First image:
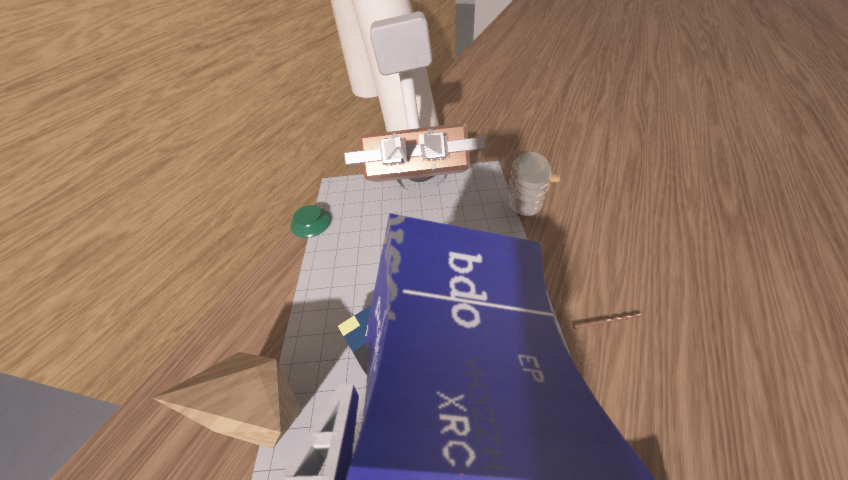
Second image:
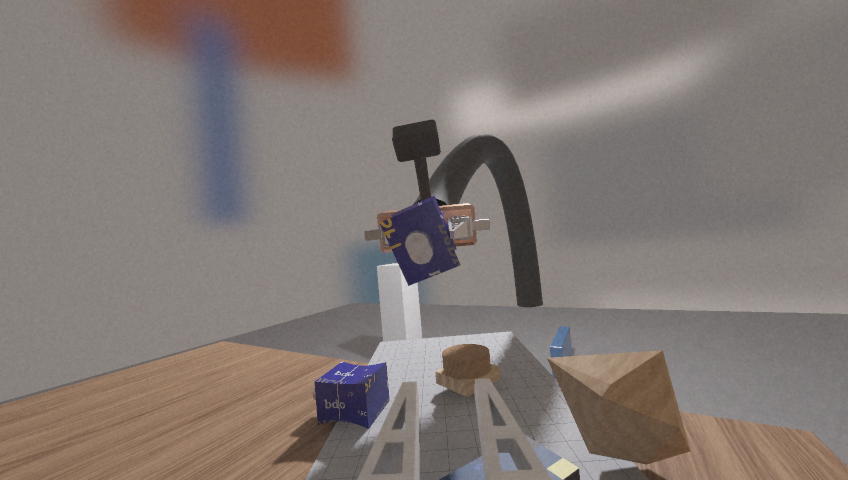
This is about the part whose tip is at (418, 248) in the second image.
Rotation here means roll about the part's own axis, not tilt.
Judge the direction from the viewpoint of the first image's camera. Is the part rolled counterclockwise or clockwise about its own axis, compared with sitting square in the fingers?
clockwise
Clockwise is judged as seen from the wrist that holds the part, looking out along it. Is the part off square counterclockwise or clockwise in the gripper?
clockwise
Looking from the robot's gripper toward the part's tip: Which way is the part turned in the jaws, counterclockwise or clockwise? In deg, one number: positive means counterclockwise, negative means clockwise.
-18
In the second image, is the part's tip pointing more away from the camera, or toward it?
toward
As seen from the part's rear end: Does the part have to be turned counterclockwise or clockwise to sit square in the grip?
counterclockwise
